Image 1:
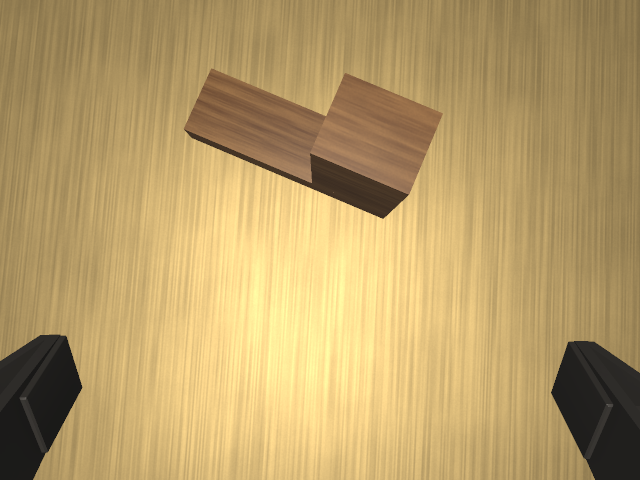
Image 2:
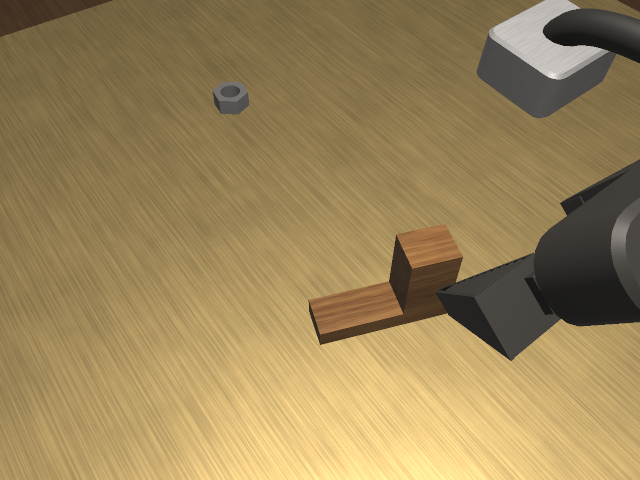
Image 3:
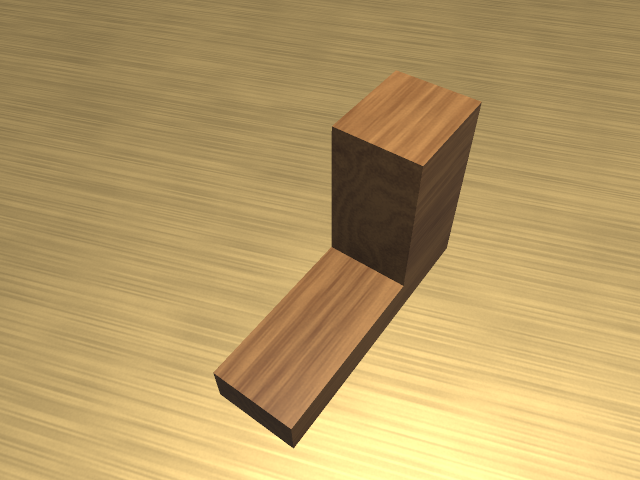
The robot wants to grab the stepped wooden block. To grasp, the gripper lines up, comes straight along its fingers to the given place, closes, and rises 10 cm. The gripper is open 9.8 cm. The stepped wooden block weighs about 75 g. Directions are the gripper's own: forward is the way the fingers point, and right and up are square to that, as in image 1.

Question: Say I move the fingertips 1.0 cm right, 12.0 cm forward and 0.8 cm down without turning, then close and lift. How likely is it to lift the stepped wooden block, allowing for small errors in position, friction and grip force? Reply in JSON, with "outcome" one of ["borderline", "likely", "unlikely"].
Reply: {"outcome": "likely"}

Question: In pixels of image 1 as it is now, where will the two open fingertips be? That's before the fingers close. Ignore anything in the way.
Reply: (225, 168) and (463, 171)

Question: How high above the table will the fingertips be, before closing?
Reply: 4.6 cm

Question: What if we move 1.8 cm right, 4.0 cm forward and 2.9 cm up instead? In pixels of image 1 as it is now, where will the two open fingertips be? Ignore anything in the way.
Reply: (193, 155) and (598, 160)

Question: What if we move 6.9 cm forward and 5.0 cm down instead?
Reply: (185, 328) and (451, 331)
